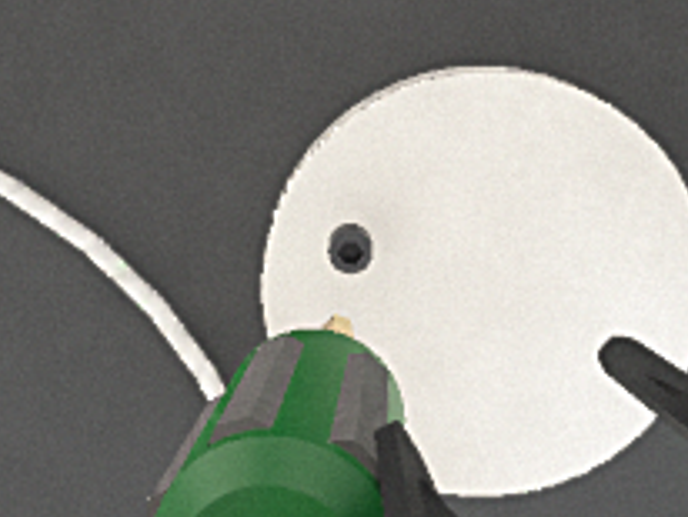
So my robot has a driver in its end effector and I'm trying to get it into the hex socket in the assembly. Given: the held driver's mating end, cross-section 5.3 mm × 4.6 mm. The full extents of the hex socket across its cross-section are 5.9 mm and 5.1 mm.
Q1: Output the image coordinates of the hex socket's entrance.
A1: x=350, y=253

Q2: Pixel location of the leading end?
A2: x=338, y=329

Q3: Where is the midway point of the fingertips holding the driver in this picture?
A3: x=288, y=502

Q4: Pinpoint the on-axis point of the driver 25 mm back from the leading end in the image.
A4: x=325, y=375

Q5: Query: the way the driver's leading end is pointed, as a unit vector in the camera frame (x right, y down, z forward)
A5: [0.11, -0.07, 0.99]

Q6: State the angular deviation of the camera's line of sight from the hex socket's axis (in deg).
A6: 16.5

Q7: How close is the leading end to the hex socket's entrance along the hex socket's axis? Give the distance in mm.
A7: Hard to tell at this size: about 48 to 71 mm. A closer look would settle it.

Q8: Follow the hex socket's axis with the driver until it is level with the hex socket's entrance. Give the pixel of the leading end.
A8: x=338, y=228

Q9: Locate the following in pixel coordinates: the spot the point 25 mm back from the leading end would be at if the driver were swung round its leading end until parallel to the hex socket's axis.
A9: x=338, y=394

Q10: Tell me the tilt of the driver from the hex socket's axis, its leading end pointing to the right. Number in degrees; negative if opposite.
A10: 3.9

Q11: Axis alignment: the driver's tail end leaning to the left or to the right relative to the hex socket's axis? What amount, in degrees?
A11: 3.9° left

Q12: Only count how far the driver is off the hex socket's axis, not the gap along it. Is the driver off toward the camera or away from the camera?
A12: toward the camera

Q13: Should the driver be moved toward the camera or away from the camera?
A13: away from the camera

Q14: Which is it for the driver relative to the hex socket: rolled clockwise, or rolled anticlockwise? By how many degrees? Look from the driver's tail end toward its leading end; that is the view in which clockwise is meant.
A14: Hard to tell from this view: probably between 25.0° clockwise and 10.0° anticlockwise. A closer look or another angle would help.

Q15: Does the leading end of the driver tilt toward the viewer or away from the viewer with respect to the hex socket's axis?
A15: Away

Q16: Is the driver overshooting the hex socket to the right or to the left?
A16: left
